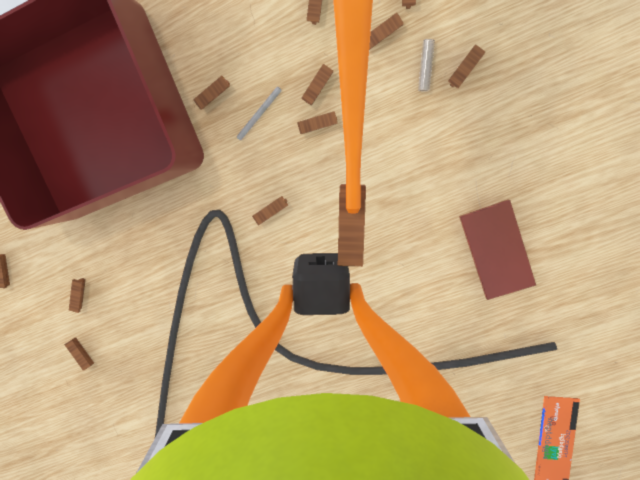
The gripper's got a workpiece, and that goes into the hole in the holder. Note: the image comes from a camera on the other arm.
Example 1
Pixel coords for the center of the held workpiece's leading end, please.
(350, 262)
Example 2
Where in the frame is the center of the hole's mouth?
(320, 260)
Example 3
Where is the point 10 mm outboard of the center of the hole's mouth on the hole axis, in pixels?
(320, 236)
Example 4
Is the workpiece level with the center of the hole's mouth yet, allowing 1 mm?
yes
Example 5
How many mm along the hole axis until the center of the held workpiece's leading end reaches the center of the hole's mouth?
0.4 mm
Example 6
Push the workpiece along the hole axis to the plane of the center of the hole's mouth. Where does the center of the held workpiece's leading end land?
(350, 263)
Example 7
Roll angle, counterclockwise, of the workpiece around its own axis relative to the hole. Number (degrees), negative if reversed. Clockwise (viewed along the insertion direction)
-6
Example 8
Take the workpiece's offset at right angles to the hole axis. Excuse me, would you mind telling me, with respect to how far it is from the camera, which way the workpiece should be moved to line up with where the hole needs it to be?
Farther from the camera
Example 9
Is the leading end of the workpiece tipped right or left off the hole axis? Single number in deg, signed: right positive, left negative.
-2
